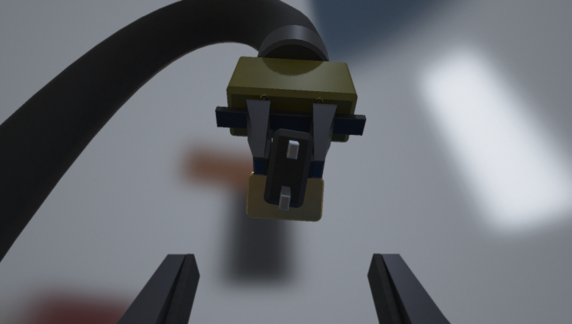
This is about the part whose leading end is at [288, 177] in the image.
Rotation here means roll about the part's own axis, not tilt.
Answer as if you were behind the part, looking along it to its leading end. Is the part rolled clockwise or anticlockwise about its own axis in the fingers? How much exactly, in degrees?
6 degrees anticlockwise
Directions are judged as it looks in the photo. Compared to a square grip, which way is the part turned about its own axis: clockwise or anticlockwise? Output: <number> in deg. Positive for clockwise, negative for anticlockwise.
+6
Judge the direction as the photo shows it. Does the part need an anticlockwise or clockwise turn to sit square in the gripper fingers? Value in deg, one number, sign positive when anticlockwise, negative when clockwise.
+6
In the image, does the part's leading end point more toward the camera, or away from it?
toward
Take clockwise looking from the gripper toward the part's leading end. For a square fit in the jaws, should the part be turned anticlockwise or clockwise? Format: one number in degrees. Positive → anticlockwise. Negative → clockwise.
-6
